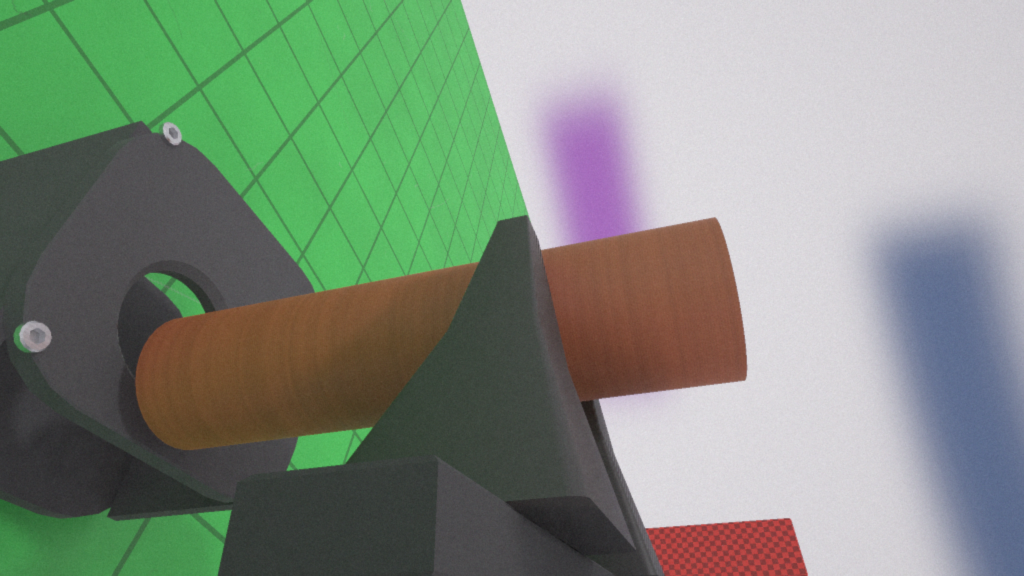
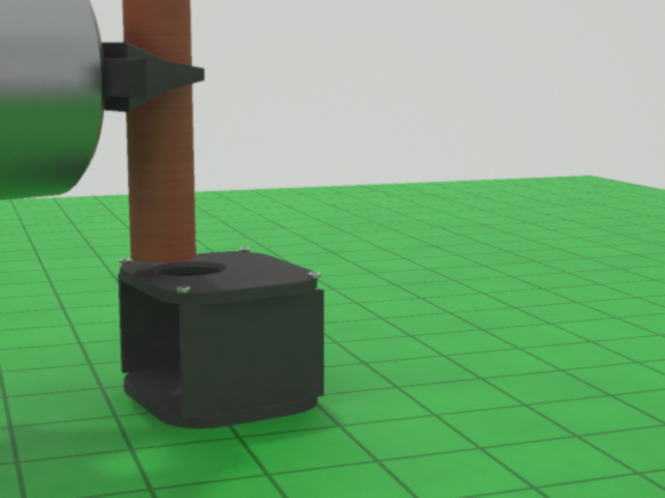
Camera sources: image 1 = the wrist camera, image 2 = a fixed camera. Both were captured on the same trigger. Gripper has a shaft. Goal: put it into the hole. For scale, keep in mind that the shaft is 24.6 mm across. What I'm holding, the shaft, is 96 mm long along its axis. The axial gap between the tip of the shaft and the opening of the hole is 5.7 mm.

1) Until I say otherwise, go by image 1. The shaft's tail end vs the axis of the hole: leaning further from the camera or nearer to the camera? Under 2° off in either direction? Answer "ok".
ok
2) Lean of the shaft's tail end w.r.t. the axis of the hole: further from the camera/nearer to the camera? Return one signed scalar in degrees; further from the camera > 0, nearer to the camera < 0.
0
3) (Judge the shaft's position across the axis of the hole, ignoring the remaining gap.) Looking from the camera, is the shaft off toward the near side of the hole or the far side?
Near side
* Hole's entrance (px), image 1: [182, 332]
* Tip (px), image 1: [192, 382]
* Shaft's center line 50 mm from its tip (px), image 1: [440, 343]
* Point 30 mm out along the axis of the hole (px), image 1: [314, 308]
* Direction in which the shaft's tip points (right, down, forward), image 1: [-0.96, 0.17, 0.23]
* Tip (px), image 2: [163, 257]
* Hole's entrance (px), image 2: [189, 268]
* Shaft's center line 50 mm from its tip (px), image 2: [159, 123]
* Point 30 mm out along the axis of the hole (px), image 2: [187, 190]
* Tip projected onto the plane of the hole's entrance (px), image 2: [163, 272]
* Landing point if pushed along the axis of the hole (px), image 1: [167, 386]
